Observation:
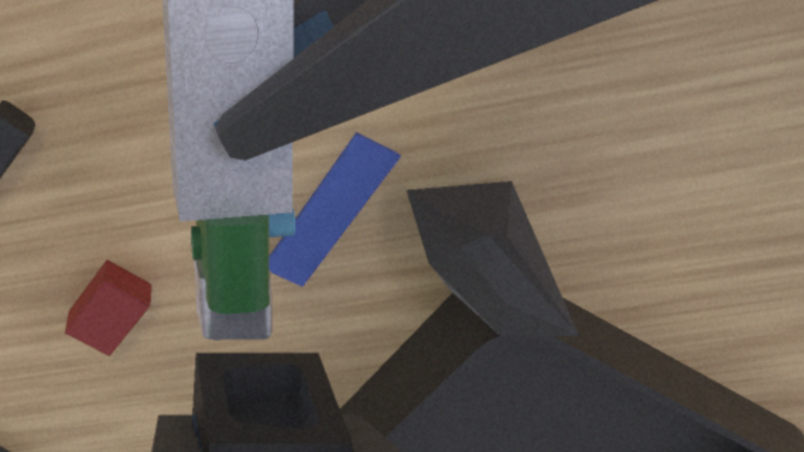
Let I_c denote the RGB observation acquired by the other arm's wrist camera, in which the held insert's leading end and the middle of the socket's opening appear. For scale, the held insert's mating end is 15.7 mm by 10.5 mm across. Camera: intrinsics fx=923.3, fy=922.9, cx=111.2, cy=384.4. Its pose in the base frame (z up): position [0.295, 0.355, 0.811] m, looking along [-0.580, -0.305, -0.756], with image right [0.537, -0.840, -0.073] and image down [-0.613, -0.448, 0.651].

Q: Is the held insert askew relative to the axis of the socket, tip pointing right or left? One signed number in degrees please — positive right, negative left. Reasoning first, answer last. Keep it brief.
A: Tip at x=232, y=322
30 mm back along its center line: x=227, y=129
If it were straight, that would be at x=247, y=133
The difference has a component of 21.2 px left
At about 7.1 px/mm, that's 21.2 / 7.1 = 3.0 mm
Its rear end leans asin(3.0 / 30) = 6° that way, so its tip points right
Answer: +6
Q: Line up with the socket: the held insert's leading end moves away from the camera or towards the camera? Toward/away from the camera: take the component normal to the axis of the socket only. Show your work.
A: Tip at x=232, y=322, socket at x=268, y=394
Gap along the axis ≈ 4.7 mm
Pushed straight in, it lands at x=230, y=347
Its miss has a component of 42.9 px away from the camera
Scale that way ≈ 3.34 px/mm
Offset = 42.9 / 3.34 = 12.8 mm
Answer: towards
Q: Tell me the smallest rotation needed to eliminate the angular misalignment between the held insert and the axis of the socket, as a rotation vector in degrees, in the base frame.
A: [2, -5, -5]
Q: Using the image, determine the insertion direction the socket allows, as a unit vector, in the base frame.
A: [-0.83, -0.54, 0.15]
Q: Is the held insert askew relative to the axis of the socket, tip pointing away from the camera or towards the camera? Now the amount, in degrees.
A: towards, 4°
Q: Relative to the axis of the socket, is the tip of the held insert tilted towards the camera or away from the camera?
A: towards
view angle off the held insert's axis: 67°
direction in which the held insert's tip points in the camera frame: [0.08, 0.89, 0.45]
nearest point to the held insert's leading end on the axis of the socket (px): x=271, y=367
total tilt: 7°
